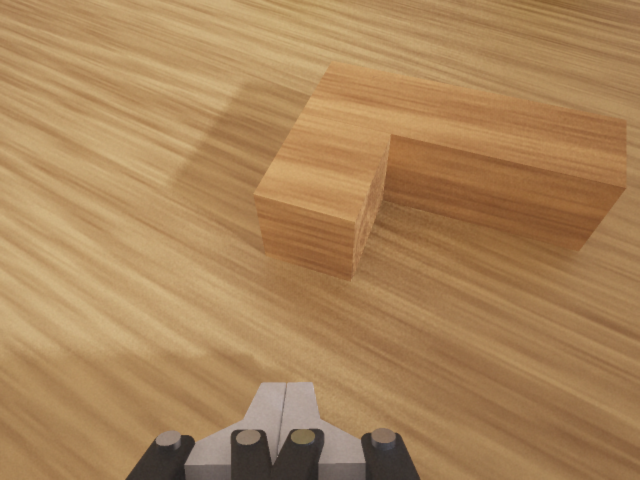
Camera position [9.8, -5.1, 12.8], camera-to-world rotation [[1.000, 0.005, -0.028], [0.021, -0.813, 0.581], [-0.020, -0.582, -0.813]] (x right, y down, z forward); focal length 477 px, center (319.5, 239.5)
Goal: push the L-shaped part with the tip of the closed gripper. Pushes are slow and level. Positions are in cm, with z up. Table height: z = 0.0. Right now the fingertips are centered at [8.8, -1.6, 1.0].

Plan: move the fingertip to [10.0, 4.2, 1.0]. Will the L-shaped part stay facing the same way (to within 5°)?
No.
